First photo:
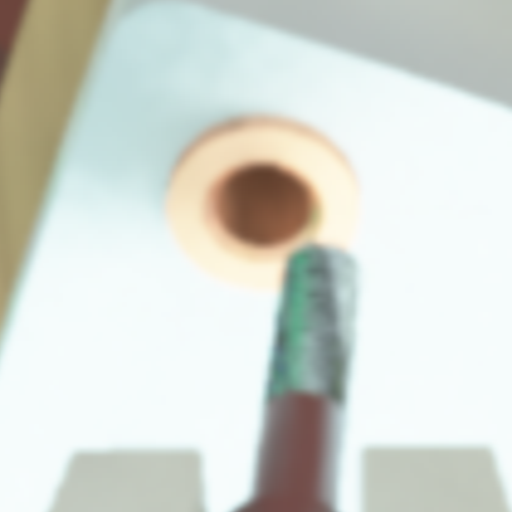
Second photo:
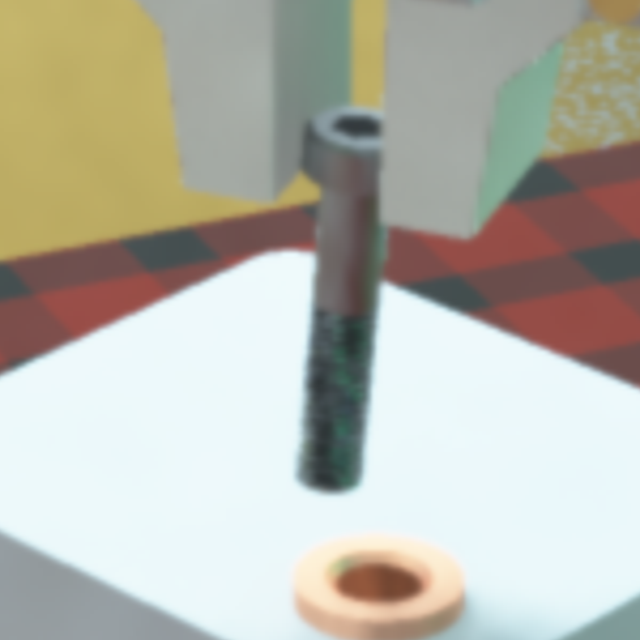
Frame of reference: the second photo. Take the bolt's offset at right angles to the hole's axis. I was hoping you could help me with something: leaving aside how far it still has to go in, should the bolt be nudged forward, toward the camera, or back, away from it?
forward
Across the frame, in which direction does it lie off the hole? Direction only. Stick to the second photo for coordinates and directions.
left
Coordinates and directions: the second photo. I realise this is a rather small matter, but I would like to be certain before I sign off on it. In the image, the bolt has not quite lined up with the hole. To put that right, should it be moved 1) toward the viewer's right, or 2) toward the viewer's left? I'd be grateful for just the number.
1
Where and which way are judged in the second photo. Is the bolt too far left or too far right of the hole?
left
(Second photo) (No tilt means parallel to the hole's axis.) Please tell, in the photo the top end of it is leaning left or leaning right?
right
